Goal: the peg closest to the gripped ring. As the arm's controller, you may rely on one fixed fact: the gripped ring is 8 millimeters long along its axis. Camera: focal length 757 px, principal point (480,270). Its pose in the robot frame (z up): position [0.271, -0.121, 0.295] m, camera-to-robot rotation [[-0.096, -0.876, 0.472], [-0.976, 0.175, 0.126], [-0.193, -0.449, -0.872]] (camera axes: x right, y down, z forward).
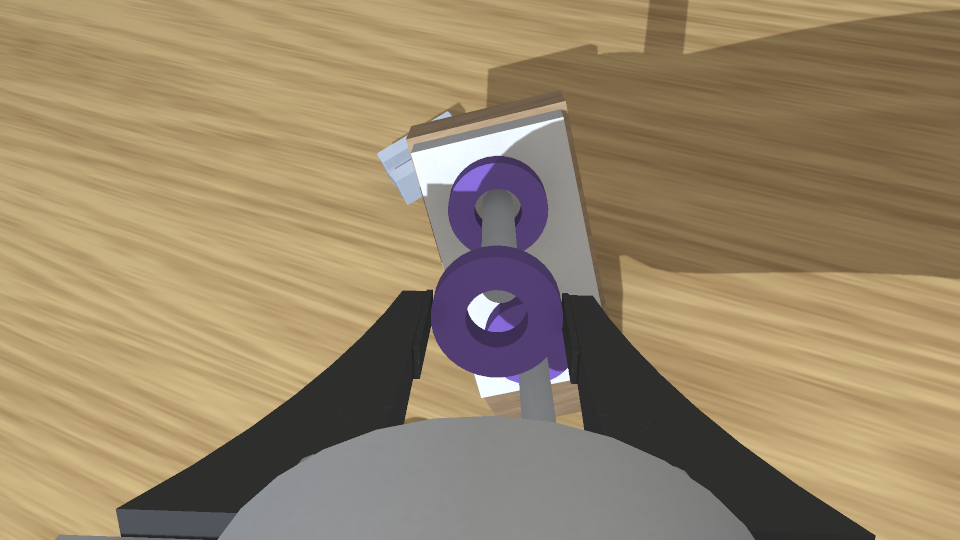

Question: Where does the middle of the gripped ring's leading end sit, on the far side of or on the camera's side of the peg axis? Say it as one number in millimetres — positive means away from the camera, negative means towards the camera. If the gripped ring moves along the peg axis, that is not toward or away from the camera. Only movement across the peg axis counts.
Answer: 3.9
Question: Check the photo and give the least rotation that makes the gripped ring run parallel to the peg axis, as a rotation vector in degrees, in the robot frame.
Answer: [0, -3, 0]
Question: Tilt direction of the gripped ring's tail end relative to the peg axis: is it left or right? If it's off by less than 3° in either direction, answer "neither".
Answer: neither
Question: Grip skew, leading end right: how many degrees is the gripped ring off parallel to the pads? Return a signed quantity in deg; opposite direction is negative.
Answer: 0
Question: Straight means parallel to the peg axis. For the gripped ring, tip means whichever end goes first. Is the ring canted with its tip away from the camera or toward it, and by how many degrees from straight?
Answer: Tip away from the camera, 3°
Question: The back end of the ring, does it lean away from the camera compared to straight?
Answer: No
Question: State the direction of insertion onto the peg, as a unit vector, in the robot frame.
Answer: [0.79, 0.03, -0.62]
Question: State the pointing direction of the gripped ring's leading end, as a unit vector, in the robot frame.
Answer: [0.75, 0.02, -0.66]
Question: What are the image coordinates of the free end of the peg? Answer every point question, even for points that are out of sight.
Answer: (500,285)
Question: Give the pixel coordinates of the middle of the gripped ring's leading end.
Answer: (497,304)
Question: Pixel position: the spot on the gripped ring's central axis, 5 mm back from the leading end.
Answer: (496,314)
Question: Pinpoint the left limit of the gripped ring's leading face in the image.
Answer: (433,306)
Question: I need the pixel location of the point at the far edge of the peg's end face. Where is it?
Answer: (500,303)
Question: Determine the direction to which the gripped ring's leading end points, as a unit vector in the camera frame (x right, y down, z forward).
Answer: [0.03, -0.36, 0.93]
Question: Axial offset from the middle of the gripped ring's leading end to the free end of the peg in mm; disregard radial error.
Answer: 2.0 mm
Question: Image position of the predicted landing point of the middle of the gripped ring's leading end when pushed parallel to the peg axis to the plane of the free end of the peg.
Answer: (497,301)
